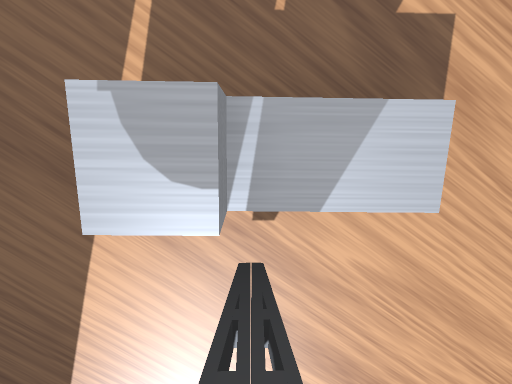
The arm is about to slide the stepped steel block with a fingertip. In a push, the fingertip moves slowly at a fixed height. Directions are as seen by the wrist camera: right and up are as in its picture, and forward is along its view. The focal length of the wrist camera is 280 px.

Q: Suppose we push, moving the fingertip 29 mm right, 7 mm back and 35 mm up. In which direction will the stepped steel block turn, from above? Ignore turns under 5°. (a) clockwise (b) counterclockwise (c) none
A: b

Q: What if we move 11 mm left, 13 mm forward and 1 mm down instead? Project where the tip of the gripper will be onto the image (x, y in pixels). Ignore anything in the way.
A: (223, 265)
